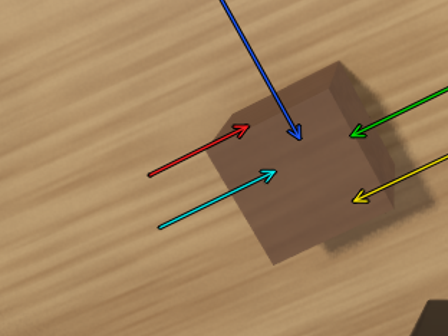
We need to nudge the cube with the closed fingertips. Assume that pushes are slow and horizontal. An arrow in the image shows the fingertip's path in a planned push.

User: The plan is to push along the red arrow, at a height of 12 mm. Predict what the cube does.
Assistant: It slides, and turns clockwise by about 30° (seen from above).
